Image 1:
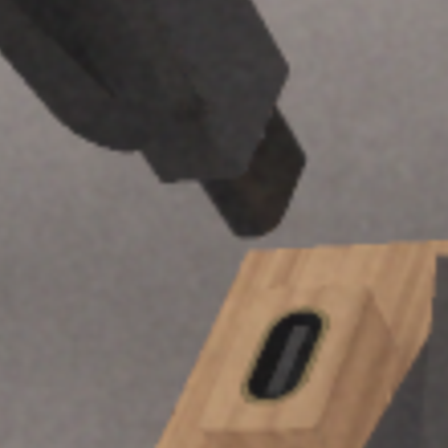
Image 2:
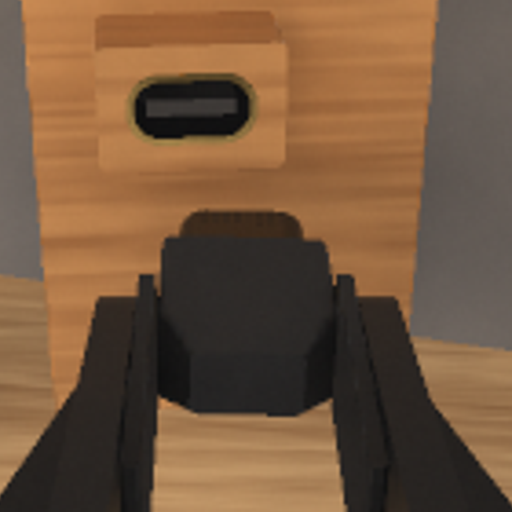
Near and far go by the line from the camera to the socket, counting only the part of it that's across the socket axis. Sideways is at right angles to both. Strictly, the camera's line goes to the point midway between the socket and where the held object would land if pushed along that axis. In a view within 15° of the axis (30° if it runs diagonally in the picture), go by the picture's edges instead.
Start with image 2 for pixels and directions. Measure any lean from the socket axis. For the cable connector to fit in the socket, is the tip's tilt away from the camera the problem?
Yes

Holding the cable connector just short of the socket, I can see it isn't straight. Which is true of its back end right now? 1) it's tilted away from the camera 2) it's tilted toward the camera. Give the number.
2

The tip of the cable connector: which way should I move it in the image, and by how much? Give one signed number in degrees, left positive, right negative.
4.5°

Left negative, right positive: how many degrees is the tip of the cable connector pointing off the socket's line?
4.5°

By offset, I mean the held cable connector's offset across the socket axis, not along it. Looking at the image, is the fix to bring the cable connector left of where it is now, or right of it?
The fix is to bring it left.

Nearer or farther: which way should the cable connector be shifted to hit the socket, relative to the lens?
Nearer

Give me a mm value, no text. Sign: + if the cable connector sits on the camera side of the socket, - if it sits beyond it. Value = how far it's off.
-7
